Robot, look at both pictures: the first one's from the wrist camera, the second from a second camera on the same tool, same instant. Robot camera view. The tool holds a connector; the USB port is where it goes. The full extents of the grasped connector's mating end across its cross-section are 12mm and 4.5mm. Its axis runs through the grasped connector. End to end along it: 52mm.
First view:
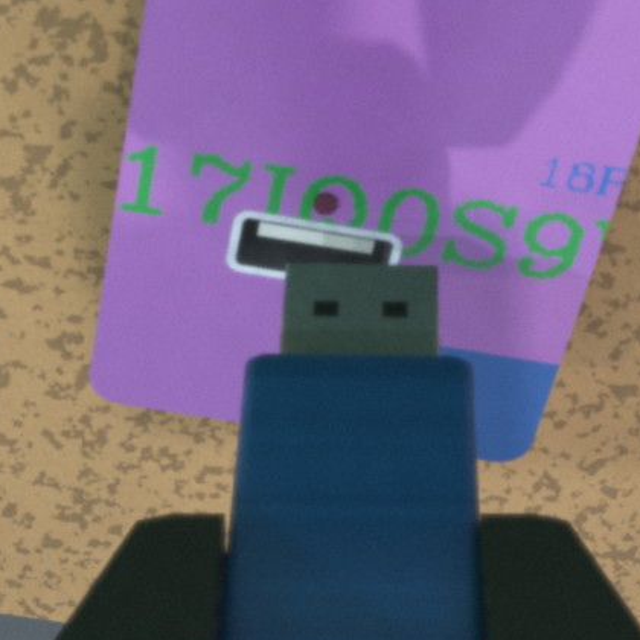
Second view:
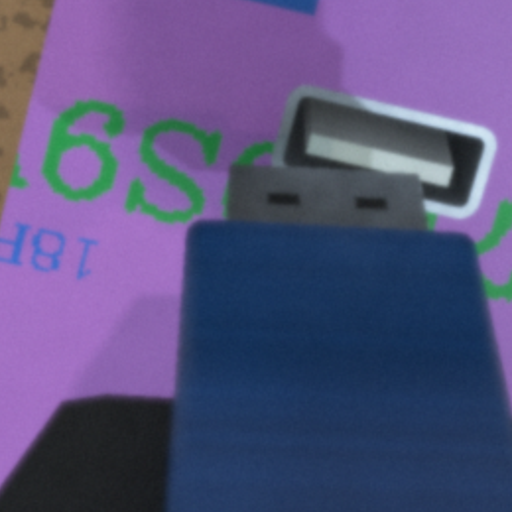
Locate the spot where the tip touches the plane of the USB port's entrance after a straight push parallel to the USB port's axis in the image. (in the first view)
(363, 240)
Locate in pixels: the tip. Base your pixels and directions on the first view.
(361, 284)
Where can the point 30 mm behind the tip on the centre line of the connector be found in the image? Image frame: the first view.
(354, 572)
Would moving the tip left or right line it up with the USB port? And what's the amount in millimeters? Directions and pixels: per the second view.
right, 4.2 mm
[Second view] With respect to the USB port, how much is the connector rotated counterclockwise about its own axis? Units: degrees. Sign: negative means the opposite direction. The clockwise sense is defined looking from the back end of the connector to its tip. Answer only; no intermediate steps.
11
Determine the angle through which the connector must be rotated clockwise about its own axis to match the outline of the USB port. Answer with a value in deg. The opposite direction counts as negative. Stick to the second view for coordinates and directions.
11
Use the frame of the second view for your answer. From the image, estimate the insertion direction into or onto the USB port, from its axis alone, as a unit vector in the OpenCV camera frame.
[-0.03, -0.27, 0.96]
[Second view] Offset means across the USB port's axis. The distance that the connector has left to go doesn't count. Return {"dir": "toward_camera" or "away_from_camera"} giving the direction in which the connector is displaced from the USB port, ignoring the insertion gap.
{"dir": "away_from_camera"}
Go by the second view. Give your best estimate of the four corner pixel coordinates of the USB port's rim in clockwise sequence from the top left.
(300, 93), (487, 138), (466, 209), (280, 165)
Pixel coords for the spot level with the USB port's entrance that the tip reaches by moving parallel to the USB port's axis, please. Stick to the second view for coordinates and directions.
(320, 168)
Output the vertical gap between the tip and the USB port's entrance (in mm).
5.6 mm
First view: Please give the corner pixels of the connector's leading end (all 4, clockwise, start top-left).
(286, 261), (437, 263), (436, 306), (287, 304)
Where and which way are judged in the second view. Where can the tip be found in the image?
(322, 200)
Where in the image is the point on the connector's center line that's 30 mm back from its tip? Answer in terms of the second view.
(338, 421)
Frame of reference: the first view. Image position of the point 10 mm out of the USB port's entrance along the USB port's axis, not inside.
(308, 332)
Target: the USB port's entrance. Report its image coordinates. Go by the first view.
(313, 252)
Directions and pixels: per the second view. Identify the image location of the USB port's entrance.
(383, 152)
